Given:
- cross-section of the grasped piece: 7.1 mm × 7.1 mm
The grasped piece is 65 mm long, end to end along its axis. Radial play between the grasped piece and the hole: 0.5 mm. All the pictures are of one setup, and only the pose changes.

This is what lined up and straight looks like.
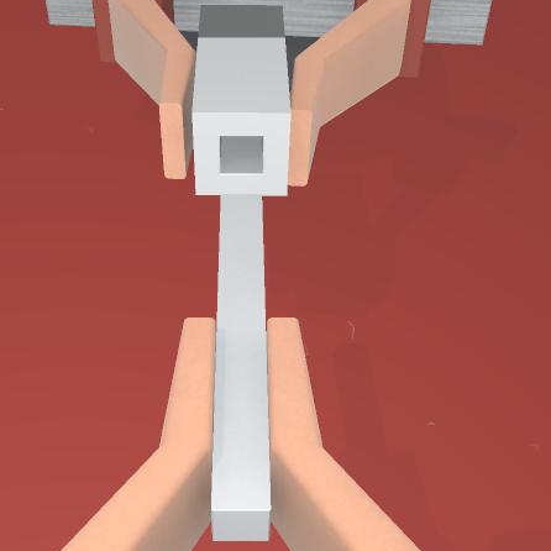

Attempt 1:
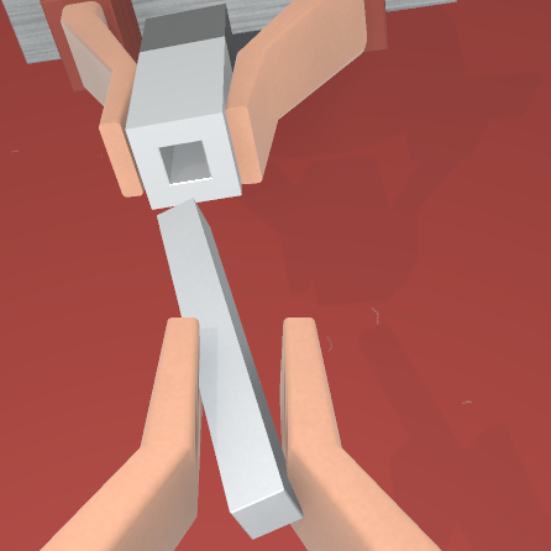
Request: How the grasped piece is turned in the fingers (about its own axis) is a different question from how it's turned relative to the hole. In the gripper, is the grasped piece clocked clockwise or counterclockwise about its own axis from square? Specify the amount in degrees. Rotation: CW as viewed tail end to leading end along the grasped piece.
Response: 23.3° counterclockwise

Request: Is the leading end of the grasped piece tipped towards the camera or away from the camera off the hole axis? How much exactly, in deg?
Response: 4.2° away

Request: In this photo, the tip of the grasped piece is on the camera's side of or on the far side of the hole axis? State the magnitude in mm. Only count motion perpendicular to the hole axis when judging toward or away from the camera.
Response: 1.5 mm to the far side
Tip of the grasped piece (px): (183, 220)
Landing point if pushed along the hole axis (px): (187, 170)

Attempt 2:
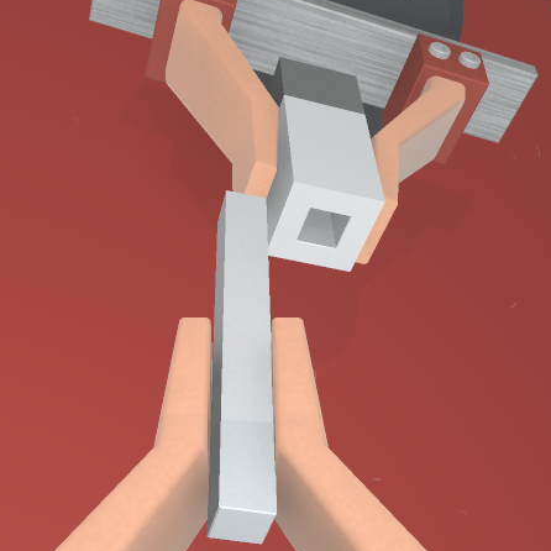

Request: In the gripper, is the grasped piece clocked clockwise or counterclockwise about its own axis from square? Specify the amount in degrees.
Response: 13.2° clockwise

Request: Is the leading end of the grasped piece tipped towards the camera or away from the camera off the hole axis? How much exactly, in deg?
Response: 1.8° away

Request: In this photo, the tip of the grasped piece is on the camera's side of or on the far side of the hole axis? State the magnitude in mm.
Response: 13.0 mm to the camera's side
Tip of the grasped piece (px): (241, 210)
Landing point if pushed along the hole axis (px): (240, 182)

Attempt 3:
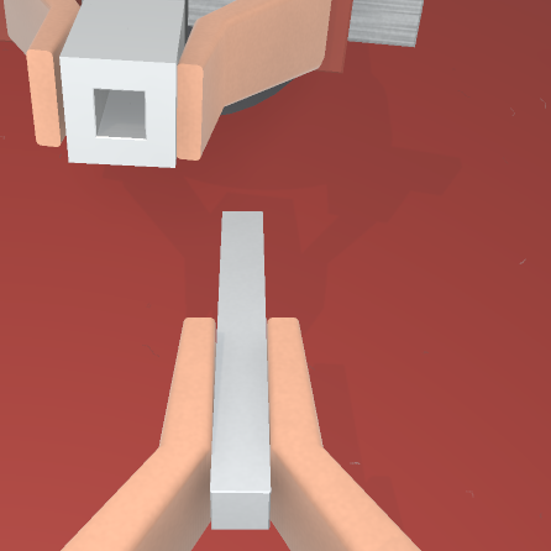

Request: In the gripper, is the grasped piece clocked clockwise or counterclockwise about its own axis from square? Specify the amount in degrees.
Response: 0.0°

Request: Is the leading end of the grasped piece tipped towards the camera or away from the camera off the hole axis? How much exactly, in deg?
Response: 0.7° away

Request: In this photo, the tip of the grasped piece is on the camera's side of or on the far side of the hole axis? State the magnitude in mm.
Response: 18.0 mm to the far side
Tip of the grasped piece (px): (242, 228)
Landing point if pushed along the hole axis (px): (242, 224)

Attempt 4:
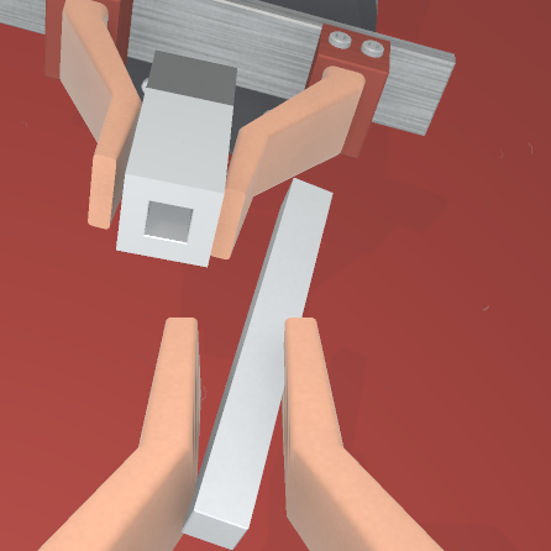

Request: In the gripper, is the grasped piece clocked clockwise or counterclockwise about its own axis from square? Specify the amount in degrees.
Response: 16.4° clockwise

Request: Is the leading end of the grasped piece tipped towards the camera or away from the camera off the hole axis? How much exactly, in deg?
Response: 4.8° towards

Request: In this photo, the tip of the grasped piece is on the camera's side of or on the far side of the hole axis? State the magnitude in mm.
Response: 12.7 mm to the camera's side
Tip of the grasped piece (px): (306, 199)
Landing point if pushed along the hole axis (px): (306, 178)

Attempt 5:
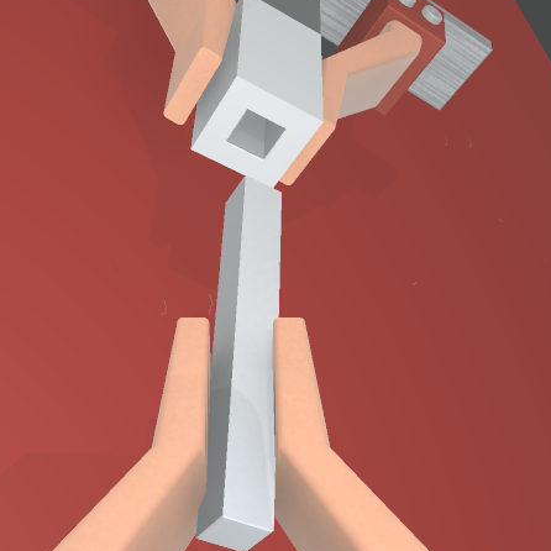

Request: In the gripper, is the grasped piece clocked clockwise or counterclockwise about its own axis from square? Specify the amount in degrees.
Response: 29.2° clockwise

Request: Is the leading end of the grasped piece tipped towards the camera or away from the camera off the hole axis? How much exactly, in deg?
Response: 0.0°

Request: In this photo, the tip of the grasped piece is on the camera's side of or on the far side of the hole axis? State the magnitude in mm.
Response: 0.3 mm to the far side
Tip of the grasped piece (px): (253, 196)
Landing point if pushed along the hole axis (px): (256, 137)

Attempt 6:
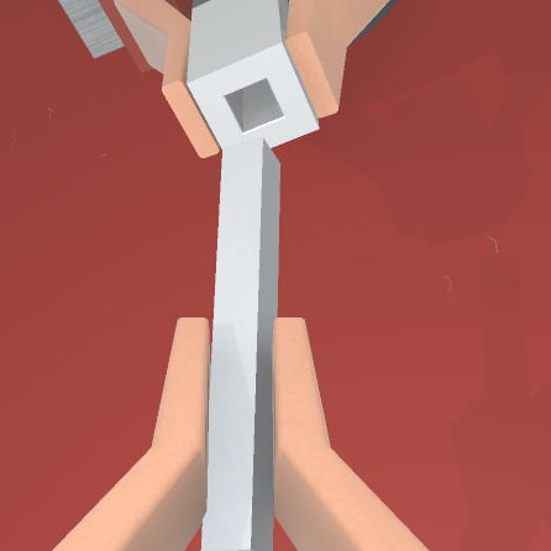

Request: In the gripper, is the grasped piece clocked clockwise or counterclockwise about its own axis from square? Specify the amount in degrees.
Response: 25.1° counterclockwise

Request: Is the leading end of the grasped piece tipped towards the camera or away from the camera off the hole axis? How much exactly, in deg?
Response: 19.9° towards

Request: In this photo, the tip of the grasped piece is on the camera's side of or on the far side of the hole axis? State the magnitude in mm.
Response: 1.8 mm to the camera's side
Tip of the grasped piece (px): (251, 154)
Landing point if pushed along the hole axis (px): (250, 97)

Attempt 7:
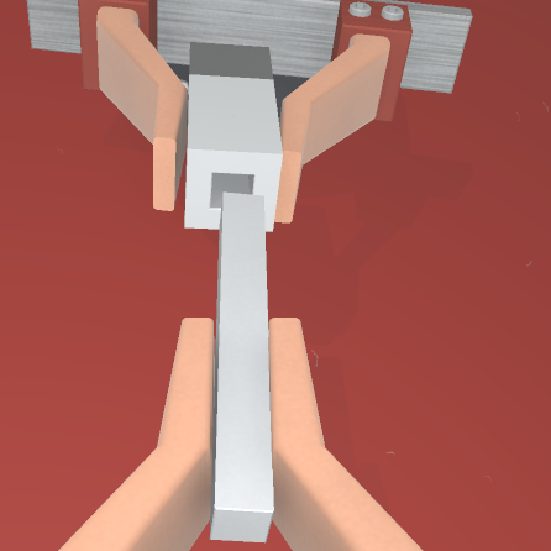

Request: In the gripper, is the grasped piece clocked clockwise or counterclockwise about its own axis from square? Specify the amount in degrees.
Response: 6.3° clockwise

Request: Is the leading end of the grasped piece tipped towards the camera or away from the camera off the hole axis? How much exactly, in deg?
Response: 1.1° towards

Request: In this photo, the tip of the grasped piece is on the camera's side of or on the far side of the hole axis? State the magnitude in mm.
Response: 7.3 mm to the camera's side
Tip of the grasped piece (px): (241, 210)
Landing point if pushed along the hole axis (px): (238, 159)
